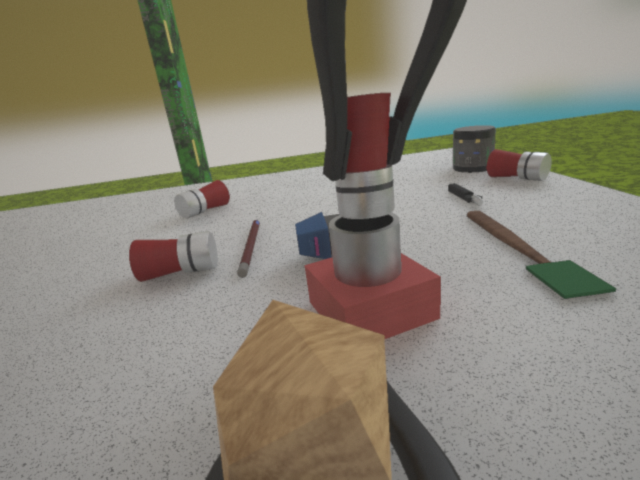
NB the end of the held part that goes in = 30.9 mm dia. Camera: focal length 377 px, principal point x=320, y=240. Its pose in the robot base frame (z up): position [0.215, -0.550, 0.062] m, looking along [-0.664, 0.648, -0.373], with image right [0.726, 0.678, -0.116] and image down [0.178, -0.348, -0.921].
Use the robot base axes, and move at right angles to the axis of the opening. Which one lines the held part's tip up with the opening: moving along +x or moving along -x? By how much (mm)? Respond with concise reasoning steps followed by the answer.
Move right ≈ -2.0 mm, along [0.79, 0.62, 0.00]
Move to the far side ≈ -0.9 mm, along [-0.62, 0.79, 0.00]
x: -2.0 × 0.79 + -0.9 × -0.62 = -1.0 mm
Answer: -x, 1.0 mm
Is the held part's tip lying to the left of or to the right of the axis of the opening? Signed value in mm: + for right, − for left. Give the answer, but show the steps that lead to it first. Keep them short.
Tip at x=366, y=212, opening at x=363, y=221
Gap along the axis ≈ 4.8 mm
Pushed straight in, it lands at x=367, y=220
Its miss has a component of 3.6 px right
Scale that way ≈ 1.82 px/mm
Offset = 3.6 / 1.82 = 2.0 mm
Answer: 2.0
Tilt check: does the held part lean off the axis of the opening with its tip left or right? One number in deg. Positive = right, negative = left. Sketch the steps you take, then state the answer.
Tip at x=366, y=212
50 mm back along its center line: x=358, y=117
If it were straight, that would be at x=359, y=117
The difference has a component of 1.4 px left
At about 1.99 px/mm, that's 1.4 / 1.99 = 0.7 mm
Its upper end leans asin(0.7 / 50) = 1° that way, so its tip points right
Answer: 1
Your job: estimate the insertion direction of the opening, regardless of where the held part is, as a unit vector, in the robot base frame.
[0.00, 0.00, -1.00]
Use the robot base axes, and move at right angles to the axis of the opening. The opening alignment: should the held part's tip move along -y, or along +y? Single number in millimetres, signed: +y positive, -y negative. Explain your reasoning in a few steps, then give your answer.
Move right ≈ -2.0 mm, along [0.79, 0.62, 0.00]
Move to the far side ≈ -0.9 mm, along [-0.62, 0.79, 0.00]
y: -2.0 × 0.62 + -0.9 × 0.79 = -2.0 mm
Answer: -2.0
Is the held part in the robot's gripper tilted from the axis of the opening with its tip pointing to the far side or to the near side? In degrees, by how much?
Near side, 5°
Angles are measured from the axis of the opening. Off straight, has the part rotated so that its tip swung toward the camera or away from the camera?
Toward the camera
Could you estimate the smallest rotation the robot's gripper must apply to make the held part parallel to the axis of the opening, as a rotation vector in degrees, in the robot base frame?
[4, 4, 0]
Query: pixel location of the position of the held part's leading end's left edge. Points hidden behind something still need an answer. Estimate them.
x=340, y=214
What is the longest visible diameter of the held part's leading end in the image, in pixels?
54 px
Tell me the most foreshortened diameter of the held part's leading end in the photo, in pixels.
12 px
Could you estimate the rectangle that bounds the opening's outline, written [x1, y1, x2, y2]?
[335, 211, 392, 231]
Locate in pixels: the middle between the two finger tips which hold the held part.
x=362, y=170
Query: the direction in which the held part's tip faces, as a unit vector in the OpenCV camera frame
[0.12, 0.95, 0.28]
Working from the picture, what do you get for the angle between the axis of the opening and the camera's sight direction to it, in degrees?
70°
